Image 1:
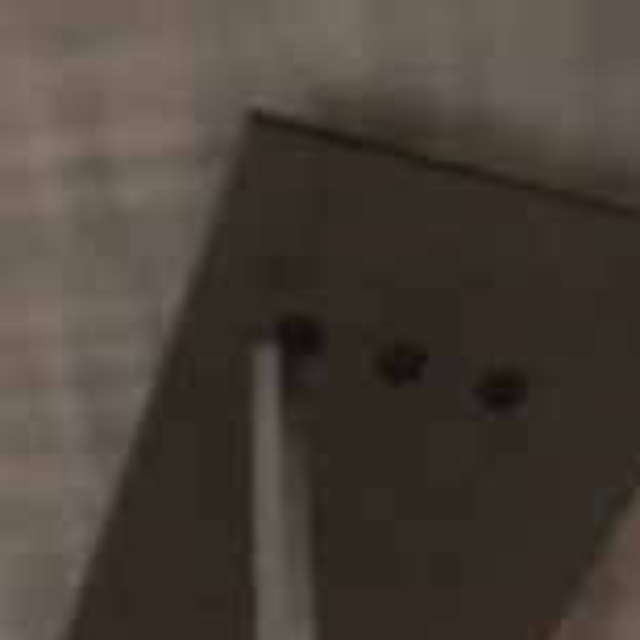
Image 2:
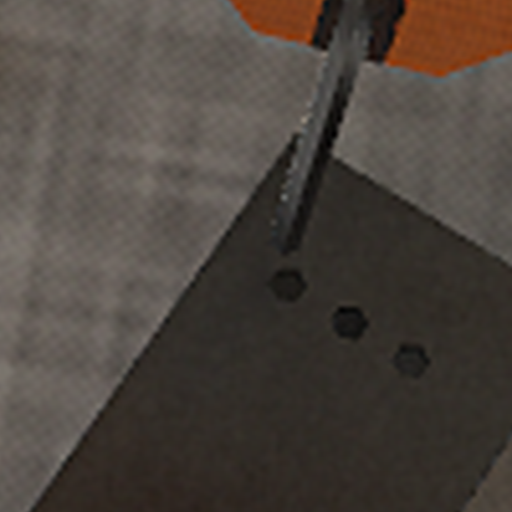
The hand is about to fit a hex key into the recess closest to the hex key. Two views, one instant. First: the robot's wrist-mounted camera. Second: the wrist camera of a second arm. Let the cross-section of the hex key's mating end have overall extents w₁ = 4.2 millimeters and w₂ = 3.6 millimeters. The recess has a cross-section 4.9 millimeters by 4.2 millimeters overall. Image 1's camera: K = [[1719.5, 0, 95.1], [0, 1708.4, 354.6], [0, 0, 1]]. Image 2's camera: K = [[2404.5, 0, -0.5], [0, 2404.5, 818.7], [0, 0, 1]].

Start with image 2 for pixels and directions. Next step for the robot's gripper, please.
Swing the hex key's rear end 3 deg to the far side, pivoting on its tip. Twist it 19 deg clockwise, as seen from its rear end. Move the hex key 2.1 mm right and 2.2 mm to the near side. Then slide it straight in.
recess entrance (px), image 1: (299, 336)
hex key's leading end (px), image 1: (277, 358)
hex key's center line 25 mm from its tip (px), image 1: (283, 582)
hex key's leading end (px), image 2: (285, 240)
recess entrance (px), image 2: (288, 284)
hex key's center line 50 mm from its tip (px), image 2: (348, 43)
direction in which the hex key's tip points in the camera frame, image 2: [-0.01, 0.16, 0.99]
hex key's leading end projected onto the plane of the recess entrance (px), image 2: (277, 264)
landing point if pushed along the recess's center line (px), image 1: (276, 313)
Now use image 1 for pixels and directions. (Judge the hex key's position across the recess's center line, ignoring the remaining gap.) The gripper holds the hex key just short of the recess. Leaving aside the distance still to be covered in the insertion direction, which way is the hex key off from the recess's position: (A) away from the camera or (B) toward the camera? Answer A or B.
B
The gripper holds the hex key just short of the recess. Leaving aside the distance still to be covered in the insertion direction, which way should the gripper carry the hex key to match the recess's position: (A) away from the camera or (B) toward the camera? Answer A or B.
A
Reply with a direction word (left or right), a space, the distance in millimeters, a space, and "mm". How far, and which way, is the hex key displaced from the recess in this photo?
left 1.9 mm
